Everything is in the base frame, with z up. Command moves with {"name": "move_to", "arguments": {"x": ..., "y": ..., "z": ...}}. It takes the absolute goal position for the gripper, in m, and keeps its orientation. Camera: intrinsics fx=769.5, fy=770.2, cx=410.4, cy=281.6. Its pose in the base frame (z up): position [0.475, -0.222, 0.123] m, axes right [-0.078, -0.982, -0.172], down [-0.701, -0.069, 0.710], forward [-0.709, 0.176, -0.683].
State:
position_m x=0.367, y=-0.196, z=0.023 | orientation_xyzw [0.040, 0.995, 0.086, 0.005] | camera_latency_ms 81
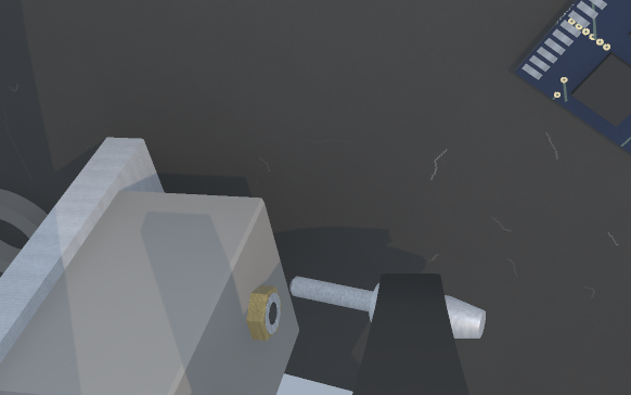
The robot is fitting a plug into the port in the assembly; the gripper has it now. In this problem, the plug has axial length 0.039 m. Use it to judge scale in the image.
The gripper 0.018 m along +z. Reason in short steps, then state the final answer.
Now at x=0.367, y=-0.196, z=0.023
Move by x=0.000, y=0.000, z=0.018
x: 0.367 + 0.000 = 0.367
y: -0.196 + 0.000 = -0.196
z: 0.023 + 0.018 = 0.041
Answer: {"name": "move_to", "arguments": {"x": 0.367, "y": -0.196, "z": 0.041}}
